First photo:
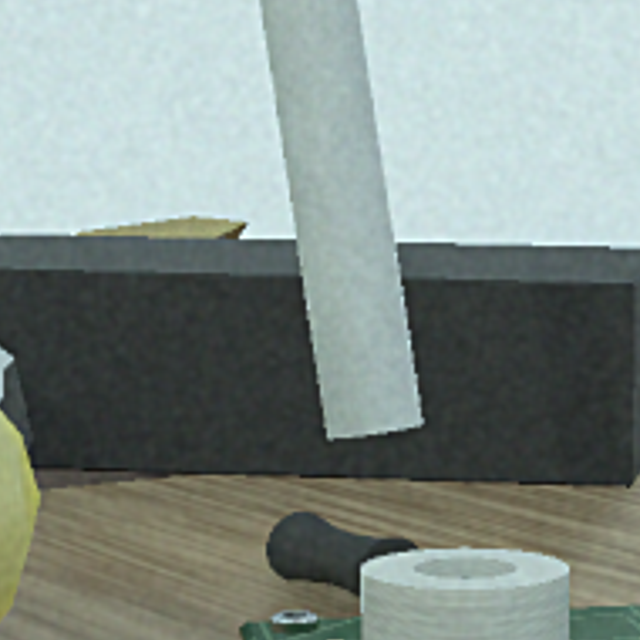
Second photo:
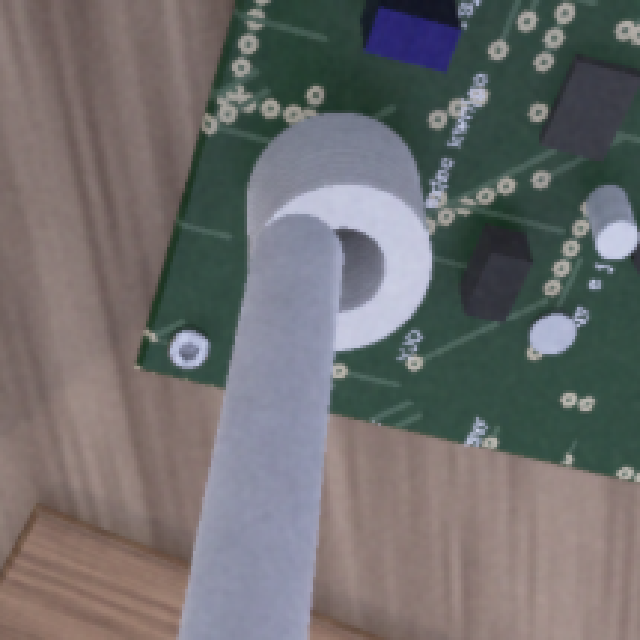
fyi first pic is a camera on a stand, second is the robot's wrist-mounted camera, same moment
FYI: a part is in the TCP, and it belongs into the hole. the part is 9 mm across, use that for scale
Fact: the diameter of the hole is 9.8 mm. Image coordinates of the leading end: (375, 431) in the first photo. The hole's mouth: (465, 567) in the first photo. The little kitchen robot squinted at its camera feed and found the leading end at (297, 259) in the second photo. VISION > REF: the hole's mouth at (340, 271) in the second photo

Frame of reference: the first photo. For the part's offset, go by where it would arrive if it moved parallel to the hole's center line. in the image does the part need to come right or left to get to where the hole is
right
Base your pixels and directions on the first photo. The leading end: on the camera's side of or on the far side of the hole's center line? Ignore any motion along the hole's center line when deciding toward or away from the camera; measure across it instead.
Far side
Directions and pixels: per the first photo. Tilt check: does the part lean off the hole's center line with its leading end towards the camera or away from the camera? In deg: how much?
Towards, 5°
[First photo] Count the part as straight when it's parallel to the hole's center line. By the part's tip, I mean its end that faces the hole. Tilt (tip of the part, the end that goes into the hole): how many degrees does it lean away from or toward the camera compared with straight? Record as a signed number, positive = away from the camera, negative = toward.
-5°
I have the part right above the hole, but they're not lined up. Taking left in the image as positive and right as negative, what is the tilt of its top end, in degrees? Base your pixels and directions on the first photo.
9°
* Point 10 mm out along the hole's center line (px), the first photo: (466, 462)
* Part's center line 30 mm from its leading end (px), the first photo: (325, 112)
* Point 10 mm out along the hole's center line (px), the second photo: (345, 323)
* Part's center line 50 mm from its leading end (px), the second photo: (259, 525)
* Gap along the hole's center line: 12.1 mm
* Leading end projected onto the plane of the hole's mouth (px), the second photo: (293, 196)
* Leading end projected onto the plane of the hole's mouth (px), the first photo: (375, 557)
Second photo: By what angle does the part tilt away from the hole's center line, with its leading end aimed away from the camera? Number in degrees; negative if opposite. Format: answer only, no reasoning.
9
